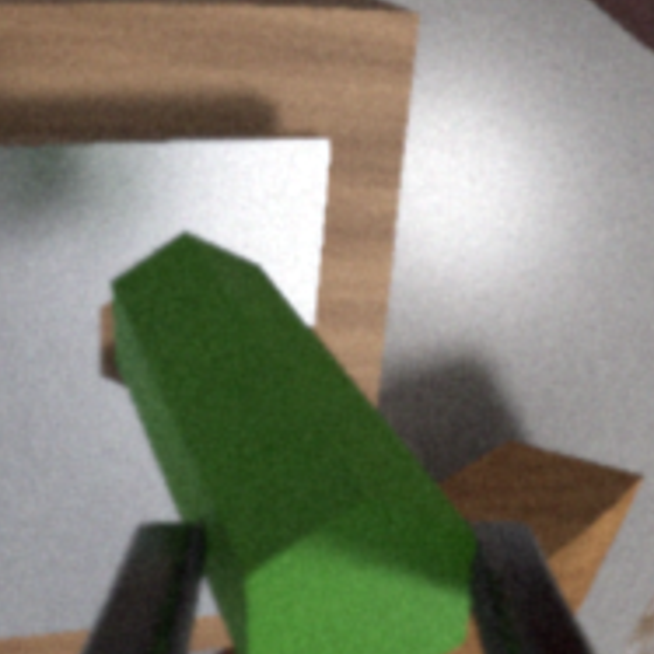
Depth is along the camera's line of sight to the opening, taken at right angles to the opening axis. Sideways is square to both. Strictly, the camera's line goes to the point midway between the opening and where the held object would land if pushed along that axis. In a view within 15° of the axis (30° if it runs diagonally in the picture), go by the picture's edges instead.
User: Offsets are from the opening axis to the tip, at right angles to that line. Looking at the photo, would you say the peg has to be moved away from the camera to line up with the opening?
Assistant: Yes
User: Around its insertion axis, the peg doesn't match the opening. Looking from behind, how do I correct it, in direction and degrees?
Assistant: Clockwise by 4°
